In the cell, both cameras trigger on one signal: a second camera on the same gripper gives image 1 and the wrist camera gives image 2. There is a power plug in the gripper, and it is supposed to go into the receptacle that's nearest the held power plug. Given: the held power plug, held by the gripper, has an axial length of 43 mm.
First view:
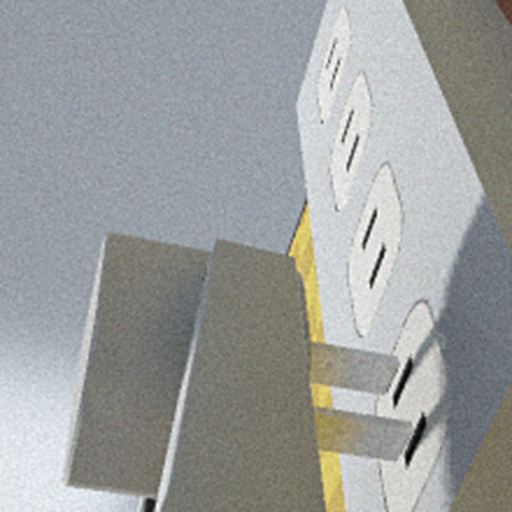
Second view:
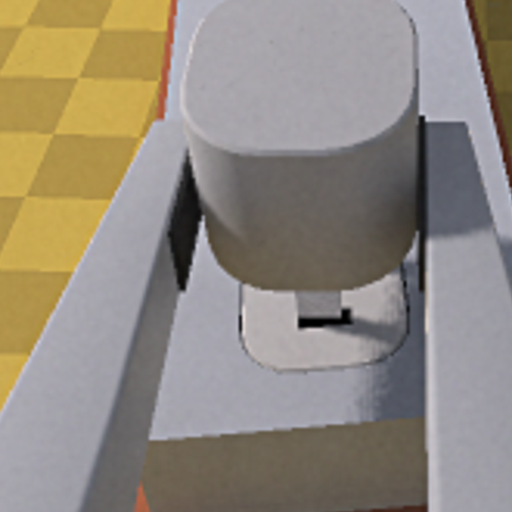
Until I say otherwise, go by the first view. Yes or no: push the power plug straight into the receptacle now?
No. Twist the power plug 6° counterclockwise, as seen from its rear end. Then guide it straight in.
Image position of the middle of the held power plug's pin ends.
(399, 408)
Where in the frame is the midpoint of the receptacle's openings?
(408, 410)
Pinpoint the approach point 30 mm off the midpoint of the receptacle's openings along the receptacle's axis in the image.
(193, 367)
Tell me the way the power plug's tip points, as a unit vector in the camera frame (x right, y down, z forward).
[0.96, 0.17, 0.23]
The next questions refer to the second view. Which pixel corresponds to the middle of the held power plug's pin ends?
(322, 277)
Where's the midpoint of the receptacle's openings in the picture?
(323, 283)
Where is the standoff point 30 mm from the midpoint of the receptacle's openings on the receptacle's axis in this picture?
(311, 135)
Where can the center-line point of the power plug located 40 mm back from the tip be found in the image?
(303, 76)
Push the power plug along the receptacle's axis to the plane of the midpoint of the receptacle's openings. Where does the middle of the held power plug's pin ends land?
(323, 283)
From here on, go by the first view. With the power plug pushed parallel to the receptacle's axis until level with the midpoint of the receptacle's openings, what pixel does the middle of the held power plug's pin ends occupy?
(408, 410)
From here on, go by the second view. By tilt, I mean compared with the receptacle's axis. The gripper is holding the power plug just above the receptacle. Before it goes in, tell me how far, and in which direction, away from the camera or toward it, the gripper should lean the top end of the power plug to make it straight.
2 degrees, away from the camera
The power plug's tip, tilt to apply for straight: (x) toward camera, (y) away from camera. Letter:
x
